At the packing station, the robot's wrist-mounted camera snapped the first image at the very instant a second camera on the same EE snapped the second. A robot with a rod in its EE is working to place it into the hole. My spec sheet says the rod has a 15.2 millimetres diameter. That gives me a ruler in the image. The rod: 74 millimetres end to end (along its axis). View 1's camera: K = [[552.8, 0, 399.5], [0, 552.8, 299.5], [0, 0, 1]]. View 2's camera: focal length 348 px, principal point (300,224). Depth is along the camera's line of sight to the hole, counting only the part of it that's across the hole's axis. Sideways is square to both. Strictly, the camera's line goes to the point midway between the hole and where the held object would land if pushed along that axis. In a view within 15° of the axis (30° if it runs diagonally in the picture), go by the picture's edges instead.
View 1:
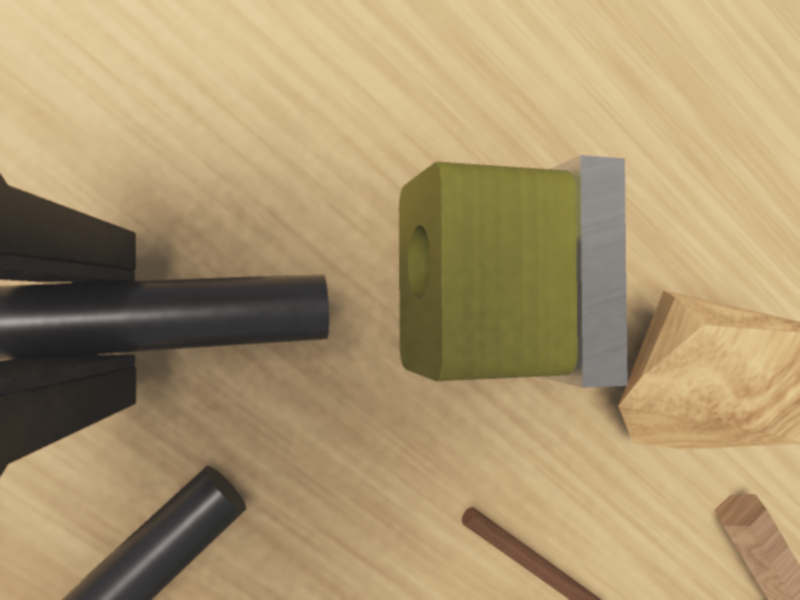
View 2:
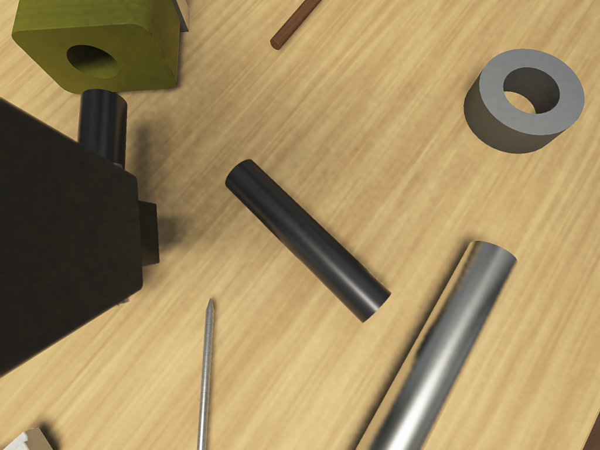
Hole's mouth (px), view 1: (418,261)
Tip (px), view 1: (324,306)
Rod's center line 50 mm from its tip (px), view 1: (85,318)
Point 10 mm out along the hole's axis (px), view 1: (380,261)
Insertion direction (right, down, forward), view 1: [0.96, 0.00, 0.27]
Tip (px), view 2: (104,102)
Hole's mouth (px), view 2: (93,62)
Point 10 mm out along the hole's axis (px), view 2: (90,83)
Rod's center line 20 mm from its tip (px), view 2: (101,150)
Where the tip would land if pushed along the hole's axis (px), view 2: (111,47)
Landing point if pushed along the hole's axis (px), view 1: (427,305)
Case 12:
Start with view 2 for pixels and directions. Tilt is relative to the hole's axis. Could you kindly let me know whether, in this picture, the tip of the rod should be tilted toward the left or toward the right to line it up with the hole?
The tip should be tilted toward the right.
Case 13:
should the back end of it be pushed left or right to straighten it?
left
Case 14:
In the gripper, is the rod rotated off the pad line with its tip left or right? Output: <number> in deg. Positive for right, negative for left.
-2
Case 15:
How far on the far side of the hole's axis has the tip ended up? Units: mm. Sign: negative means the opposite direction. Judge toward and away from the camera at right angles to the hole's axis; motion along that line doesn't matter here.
-12
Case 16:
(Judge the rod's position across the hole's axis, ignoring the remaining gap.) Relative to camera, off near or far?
Near
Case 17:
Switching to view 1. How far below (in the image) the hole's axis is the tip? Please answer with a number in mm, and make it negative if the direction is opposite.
11
